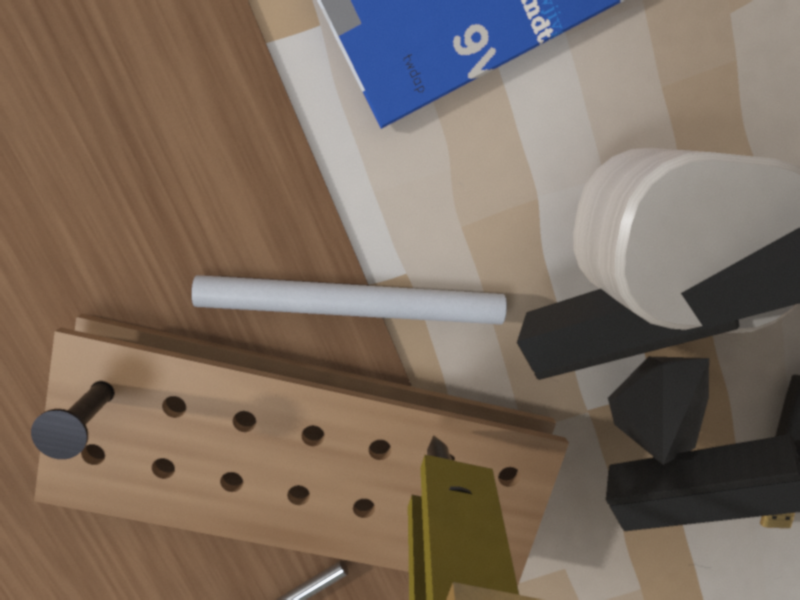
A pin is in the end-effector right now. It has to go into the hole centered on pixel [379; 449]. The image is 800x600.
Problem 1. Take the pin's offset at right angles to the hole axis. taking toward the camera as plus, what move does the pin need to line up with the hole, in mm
-4.3 mm
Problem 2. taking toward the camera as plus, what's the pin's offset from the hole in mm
+4.3 mm
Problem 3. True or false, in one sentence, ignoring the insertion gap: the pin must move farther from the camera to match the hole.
True, it must move farther from the camera.
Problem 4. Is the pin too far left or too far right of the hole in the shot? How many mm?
Right, 12.4 mm
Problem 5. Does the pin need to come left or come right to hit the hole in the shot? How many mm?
Left, 12.4 mm
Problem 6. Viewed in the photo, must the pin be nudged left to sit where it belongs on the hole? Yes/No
Yes
